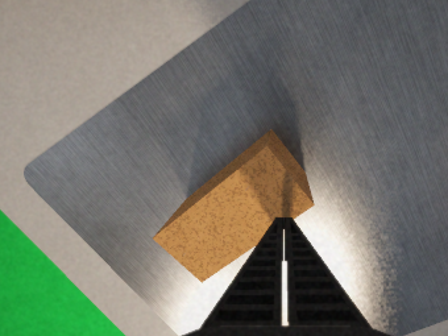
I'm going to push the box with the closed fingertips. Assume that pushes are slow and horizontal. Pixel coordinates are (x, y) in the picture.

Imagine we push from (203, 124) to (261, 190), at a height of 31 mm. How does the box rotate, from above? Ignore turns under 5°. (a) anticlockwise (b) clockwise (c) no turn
b
